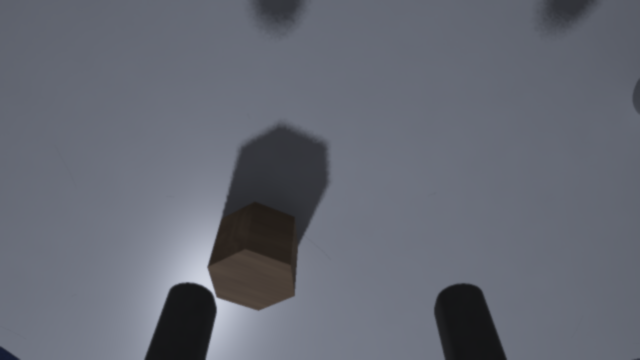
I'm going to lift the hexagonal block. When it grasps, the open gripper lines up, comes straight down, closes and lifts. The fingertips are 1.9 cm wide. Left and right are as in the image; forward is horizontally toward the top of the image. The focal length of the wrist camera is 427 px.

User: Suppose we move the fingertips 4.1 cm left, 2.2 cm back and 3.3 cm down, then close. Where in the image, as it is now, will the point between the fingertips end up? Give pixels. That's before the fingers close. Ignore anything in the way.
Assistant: (223, 265)

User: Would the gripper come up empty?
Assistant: No.

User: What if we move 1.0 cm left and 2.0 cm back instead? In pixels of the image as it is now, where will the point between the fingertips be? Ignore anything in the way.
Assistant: (296, 339)

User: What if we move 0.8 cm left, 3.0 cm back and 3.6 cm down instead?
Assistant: (304, 275)

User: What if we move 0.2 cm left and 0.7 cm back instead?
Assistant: (317, 315)

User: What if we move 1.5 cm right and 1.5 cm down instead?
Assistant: (370, 264)
